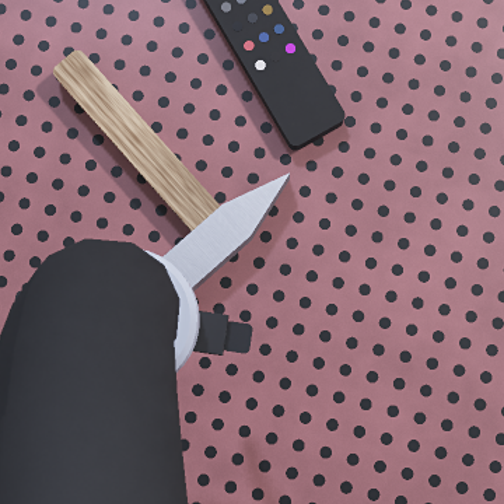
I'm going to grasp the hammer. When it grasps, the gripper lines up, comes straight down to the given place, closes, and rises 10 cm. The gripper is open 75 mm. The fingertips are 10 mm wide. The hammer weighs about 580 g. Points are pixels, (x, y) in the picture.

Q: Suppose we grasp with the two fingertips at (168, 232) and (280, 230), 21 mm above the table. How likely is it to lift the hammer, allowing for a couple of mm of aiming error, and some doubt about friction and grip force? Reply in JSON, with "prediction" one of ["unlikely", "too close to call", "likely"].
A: {"prediction": "too close to call"}
